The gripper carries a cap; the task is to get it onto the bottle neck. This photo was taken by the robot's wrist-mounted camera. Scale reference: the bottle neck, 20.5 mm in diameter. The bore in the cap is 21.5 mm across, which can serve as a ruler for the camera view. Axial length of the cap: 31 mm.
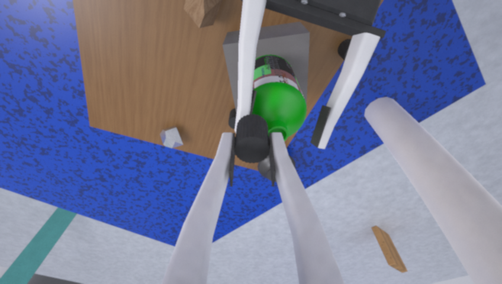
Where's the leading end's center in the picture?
(252, 127)

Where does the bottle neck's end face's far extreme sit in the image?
(277, 143)

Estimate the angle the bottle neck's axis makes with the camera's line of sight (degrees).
39

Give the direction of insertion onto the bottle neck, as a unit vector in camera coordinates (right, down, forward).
[0.00, -0.64, 0.77]

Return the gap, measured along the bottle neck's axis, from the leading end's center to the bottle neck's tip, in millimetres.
0

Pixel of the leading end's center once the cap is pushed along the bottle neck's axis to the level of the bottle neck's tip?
(252, 127)

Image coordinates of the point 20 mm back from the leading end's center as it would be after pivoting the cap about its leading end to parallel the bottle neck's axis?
(252, 141)

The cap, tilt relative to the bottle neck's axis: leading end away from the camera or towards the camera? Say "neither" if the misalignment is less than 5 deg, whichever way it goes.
neither

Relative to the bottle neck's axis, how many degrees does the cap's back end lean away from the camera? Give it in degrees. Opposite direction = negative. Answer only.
0

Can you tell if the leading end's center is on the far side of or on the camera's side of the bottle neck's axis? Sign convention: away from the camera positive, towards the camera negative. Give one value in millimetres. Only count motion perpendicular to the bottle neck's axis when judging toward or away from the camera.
-12

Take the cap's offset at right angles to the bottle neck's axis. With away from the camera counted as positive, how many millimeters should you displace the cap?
12 mm
